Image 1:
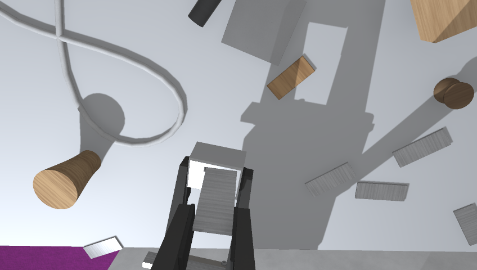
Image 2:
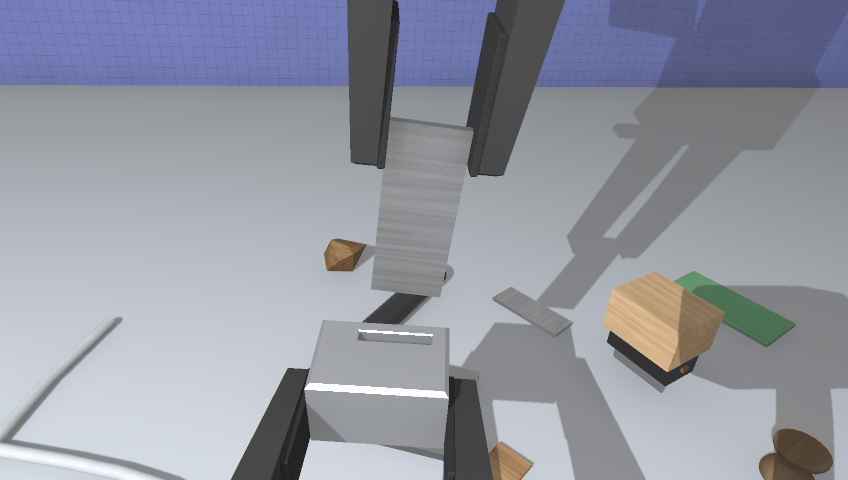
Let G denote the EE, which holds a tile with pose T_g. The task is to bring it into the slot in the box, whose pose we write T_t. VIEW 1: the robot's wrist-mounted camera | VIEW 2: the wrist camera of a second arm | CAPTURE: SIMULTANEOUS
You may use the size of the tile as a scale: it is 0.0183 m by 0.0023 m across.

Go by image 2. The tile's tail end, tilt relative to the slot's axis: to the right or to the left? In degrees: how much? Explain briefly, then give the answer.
Tip at (405, 291)
30 mm back along its center line: (420, 195)
If it were straight, that would be at (408, 194)
The difference has a component of 11.5 px to the right
At about 4.31 px/mm, that's 11.5 / 4.31 = 2.7 mm
Its tail end leans asin(2.7 / 30) = 5° that way, so its tip points to the left
=> right, 5°

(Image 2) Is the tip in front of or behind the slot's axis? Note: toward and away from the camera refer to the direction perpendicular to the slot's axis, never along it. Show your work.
Image 2: tip at (405, 291), slot at (395, 337)
Image 1: tip at (221, 170), slot at (219, 172)
Let g be the gap along the axis, d the offset away from image 2's camera, and s the offset to the right in image 2
s ≈ 2.4 mm
In image 2 it looks 12.0 mm out along the axis: 0.69 g + 0.73 d - 0.01 s = 12.0
In image 1 it looks -1.5 mm out along the axis: 0.6 g - 0.79 d - 0.15 s = -1.5
Solving: g = 8.8 mm, d = 8.1 mm
=> behind

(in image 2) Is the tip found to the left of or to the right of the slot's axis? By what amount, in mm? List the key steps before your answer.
Tip at (405, 291), slot at (395, 337)
Gap along the axis ≈ 8.9 mm
Pushed straight in, it lands at (405, 315)
Its miss has a component of 9.0 px to the right
Scale that way ≈ 3.74 px/mm
Offset = 9.0 / 3.74 = 2.4 mm
=> right, 2.4 mm

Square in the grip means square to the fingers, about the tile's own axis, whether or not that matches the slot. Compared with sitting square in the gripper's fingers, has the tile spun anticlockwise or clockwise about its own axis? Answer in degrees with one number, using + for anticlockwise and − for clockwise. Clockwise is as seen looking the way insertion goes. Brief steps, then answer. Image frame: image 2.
Across its tip, its midline runs from (371, 287) to (440, 295)
Square in the fingers, that would run from (371, 289) to (439, 293)
So it's rolled about 5° clockwise
=> -5

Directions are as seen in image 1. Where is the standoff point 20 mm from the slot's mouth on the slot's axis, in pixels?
(212, 192)

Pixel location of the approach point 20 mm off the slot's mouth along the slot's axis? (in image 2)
(396, 279)

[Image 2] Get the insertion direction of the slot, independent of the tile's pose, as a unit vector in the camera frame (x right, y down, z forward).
[-0.04, 0.80, 0.60]

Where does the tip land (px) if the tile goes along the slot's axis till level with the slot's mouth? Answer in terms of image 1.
(224, 162)
